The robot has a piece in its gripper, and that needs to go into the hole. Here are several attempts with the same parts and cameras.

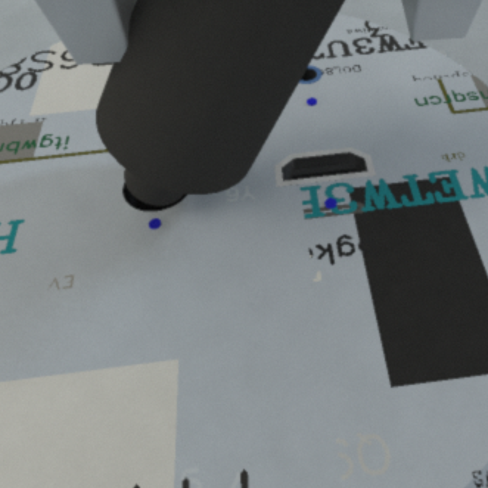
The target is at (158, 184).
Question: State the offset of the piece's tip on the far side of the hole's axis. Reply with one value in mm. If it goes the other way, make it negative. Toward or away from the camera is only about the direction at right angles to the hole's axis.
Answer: -2.4
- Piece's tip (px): (154, 181)

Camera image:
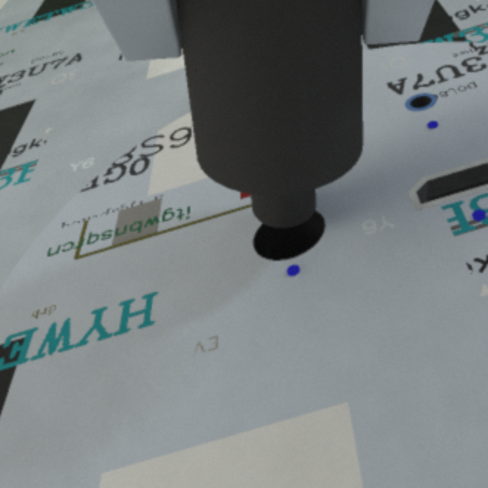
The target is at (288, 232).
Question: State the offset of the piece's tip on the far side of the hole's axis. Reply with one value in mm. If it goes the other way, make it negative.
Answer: 3.3
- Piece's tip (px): (284, 207)

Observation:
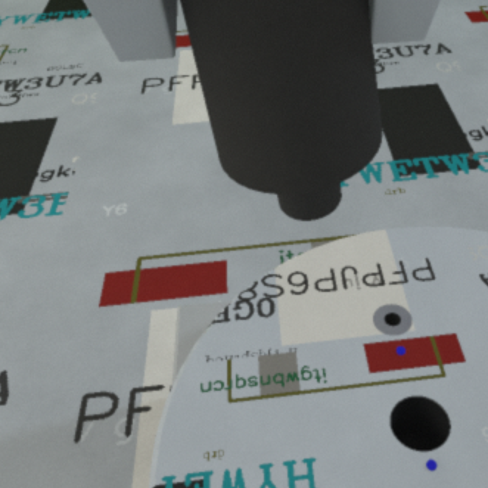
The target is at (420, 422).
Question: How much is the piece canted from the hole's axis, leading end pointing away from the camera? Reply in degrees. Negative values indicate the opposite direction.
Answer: 1
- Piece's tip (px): (310, 200)

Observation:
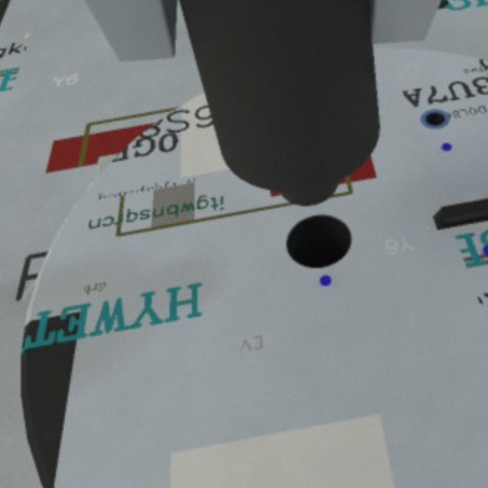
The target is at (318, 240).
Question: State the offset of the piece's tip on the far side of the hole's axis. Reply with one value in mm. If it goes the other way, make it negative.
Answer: 0.2
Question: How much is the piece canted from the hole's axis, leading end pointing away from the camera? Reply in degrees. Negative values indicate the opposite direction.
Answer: 0
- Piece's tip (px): (308, 183)

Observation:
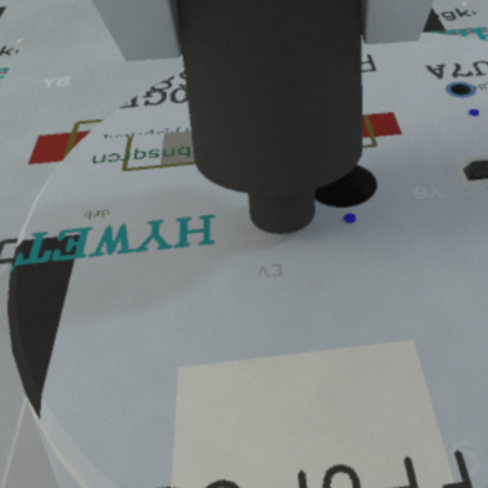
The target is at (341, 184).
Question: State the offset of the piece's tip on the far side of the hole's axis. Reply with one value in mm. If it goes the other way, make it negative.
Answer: -8.6
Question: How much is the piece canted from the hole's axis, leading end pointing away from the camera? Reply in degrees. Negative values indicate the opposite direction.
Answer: -7
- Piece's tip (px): (282, 215)

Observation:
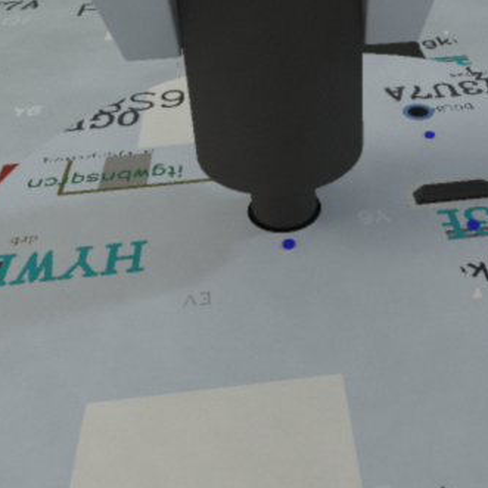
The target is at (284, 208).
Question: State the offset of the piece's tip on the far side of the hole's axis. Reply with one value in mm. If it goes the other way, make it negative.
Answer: 0.0
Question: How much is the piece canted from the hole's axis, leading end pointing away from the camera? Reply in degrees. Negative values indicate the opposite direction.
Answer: 0
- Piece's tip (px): (284, 207)

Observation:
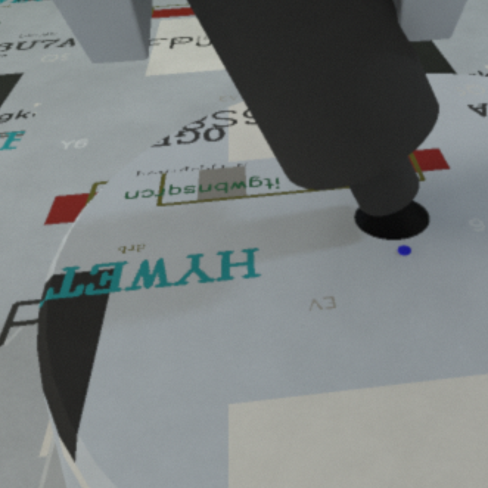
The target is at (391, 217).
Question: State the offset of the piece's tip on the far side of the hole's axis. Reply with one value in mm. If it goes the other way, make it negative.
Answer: 0.4
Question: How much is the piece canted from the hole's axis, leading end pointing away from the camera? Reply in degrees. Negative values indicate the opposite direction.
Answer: 4
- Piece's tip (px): (389, 194)

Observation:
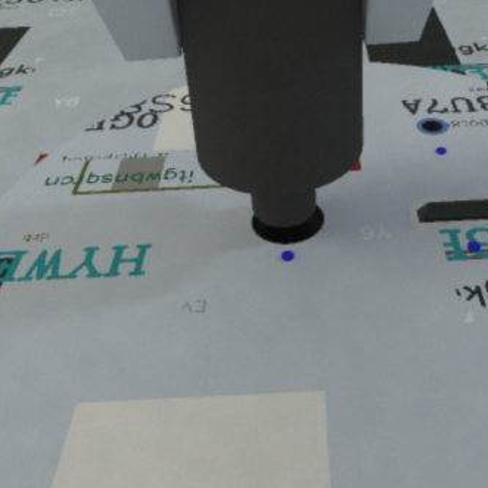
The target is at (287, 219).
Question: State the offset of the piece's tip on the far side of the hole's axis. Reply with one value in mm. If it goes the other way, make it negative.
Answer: -0.2
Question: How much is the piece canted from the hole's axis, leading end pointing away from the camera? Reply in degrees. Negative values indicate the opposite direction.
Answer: 0
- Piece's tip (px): (284, 206)
